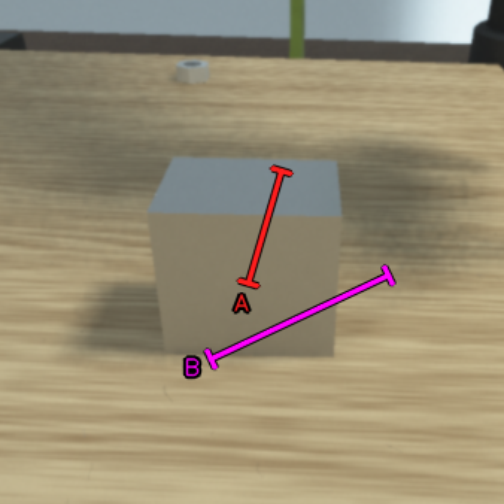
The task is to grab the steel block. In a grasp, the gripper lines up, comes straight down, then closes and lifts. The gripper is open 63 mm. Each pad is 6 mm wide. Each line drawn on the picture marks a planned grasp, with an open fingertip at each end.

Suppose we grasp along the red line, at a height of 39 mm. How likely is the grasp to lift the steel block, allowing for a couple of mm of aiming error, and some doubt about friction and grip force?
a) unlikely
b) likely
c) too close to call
b
